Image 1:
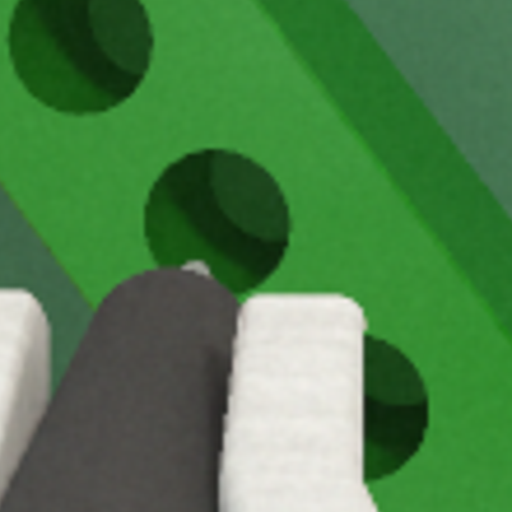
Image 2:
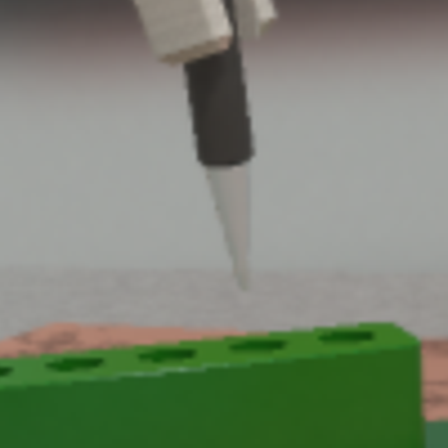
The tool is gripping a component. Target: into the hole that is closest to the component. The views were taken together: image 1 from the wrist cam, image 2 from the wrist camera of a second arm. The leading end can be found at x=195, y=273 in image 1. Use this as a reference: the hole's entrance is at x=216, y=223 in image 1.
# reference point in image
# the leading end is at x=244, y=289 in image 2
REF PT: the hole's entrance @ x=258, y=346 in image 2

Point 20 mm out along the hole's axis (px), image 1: x=144, y=283
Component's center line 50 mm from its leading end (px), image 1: x=122, y=494
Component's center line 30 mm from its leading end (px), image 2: x=218, y=106
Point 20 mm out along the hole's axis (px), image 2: x=250, y=223
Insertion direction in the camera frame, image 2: [0.07, 0.98, 0.17]
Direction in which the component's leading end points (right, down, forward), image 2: [0.14, 0.94, 0.30]
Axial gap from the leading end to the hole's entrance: 9.5 mm
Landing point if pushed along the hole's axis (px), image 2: x=248, y=346
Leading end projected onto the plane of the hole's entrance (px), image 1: x=227, y=245

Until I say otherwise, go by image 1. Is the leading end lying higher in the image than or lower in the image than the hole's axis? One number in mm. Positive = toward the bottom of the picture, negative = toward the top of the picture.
+1.4

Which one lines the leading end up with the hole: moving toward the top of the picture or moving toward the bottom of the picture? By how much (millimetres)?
Up, 1.4 mm

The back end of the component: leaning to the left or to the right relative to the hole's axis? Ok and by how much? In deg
Right, 9°

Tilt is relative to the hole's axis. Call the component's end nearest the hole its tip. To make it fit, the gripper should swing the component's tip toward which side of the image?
Right

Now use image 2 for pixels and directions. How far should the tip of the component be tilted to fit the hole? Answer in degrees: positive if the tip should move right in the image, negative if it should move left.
-4°

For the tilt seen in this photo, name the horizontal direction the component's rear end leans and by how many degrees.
Left, 4°
